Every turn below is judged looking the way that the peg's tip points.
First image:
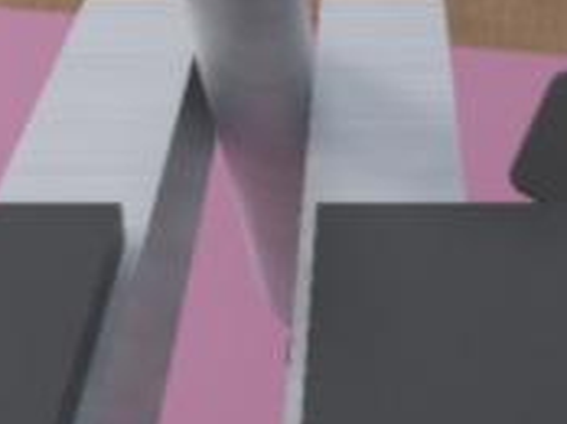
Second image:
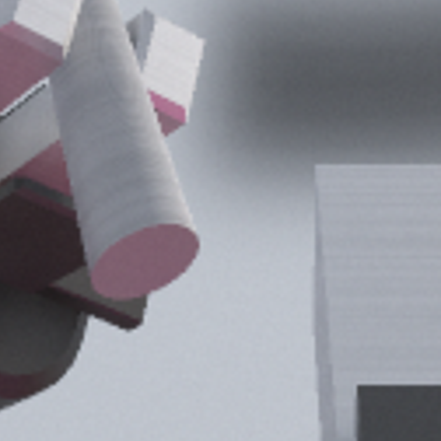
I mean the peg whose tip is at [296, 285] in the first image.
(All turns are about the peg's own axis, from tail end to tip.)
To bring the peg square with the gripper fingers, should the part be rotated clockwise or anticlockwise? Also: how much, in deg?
clockwise, 31°

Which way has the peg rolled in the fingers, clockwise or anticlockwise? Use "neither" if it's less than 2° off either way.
anticlockwise
